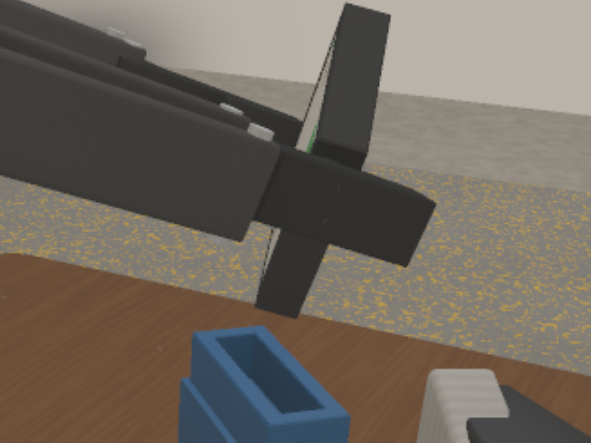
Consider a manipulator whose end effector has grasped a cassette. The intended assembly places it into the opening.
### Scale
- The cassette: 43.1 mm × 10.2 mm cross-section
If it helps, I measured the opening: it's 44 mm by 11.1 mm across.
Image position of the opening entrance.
(266, 370)
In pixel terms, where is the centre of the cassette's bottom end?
(289, 247)
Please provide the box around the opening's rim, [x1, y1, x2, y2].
[214, 332, 324, 413]
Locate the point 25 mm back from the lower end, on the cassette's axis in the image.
(316, 175)
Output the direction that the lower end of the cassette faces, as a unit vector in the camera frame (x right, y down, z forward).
[-0.15, 0.54, 0.83]
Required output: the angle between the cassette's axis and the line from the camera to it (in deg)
43°
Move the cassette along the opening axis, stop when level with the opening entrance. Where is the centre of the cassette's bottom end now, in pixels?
(280, 348)
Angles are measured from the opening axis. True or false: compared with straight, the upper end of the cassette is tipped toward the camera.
True
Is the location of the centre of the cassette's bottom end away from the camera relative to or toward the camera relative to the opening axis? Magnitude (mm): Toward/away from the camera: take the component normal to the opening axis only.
Away, 13.7 mm
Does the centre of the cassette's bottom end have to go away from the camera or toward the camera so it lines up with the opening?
Toward
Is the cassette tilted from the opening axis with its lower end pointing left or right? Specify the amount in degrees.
Left, 11°
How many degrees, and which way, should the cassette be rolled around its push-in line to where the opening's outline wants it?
27° counterclockwise.
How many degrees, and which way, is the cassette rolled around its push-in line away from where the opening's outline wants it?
27° clockwise.
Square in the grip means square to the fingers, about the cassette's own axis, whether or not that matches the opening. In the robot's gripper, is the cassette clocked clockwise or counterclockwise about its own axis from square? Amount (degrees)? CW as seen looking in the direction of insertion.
Clockwise, 27°
